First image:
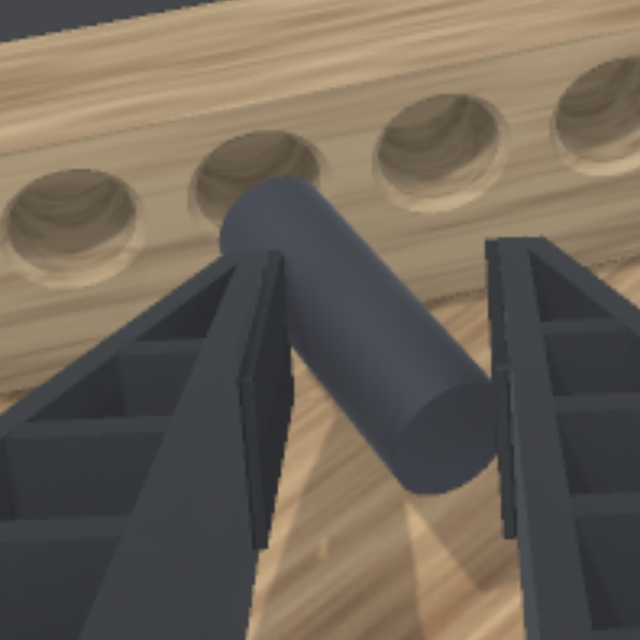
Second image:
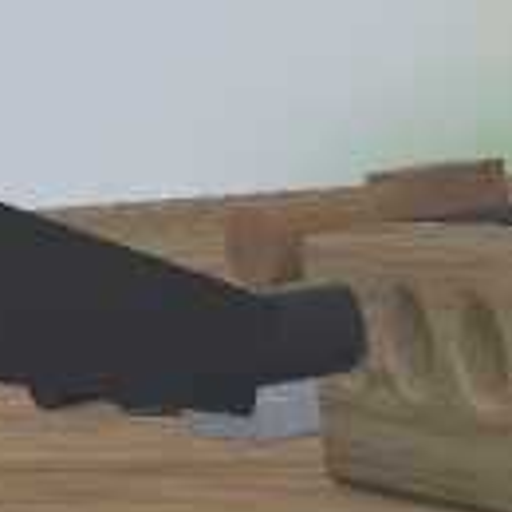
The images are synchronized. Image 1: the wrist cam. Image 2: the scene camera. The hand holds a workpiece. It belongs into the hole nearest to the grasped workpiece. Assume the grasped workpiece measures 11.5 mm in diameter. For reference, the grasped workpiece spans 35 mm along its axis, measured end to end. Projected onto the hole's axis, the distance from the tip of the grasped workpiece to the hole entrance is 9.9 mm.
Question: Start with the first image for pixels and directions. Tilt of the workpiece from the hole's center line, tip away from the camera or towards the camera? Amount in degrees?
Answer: 0°
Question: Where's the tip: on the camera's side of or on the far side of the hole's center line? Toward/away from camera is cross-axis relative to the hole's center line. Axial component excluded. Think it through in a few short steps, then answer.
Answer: The first image: tip at (272, 227), hole at (260, 191)
The second image: tip at (335, 329), hole at (407, 342)
Let g be the gap along the axis, d the offset away from the first image's camera, and s the offset to the right in the first image
s ≈ 0.1 mm
In the first image it looks 3.7 mm out along the axis: 0.63 g + 0.78 d = 3.7
In the second image it looks 8.9 mm out along the axis: 0.9 g + 0.01 d - 0.43 s = 8.9
Solving: g = 10.0 mm, d = -3.3 mm
So: camera's side
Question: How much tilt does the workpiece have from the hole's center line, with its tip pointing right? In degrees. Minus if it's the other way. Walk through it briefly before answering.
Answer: Tip at (272, 227)
30 mm back along its center line: (426, 407)
If it were straight, that would be at (336, 446)
The difference has a component of 97.0 px right
At about 11.75 px/mm, that's 97.0 / 11.75 = 8.3 mm
Its tail end leans asin(8.3 / 30) = 16° that way, so its tip points left
So: -16
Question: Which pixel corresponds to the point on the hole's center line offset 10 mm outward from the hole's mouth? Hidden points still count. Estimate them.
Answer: (278, 252)
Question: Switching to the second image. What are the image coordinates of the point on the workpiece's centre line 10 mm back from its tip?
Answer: (276, 338)
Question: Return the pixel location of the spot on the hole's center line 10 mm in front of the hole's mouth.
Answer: (338, 354)
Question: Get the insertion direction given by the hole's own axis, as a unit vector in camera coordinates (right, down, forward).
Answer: [0.92, -0.14, 0.36]
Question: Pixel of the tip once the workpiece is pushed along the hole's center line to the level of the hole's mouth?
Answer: (404, 318)
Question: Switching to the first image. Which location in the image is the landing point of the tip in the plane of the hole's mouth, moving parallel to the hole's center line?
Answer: (254, 167)
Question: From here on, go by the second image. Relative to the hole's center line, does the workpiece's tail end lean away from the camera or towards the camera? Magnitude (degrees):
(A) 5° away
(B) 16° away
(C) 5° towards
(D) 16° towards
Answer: D
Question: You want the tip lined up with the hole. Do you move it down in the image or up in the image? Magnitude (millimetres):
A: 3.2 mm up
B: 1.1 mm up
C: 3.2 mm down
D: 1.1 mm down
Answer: C
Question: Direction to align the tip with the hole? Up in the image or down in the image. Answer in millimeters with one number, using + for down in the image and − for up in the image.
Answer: 3.2
